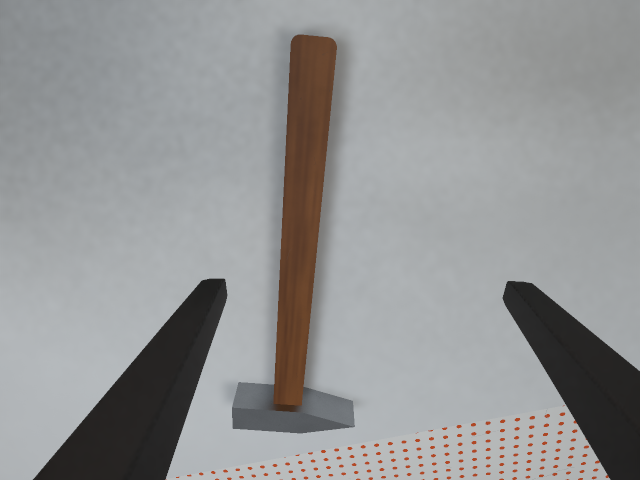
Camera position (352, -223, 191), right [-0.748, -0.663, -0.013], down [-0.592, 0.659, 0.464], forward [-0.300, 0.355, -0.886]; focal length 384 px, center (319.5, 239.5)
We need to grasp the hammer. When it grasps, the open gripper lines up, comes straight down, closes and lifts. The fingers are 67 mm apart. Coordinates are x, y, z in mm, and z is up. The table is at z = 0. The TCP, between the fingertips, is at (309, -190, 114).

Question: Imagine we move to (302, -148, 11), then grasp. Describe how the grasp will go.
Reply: It swings in the fingers, since they grip too far from its center of mass.
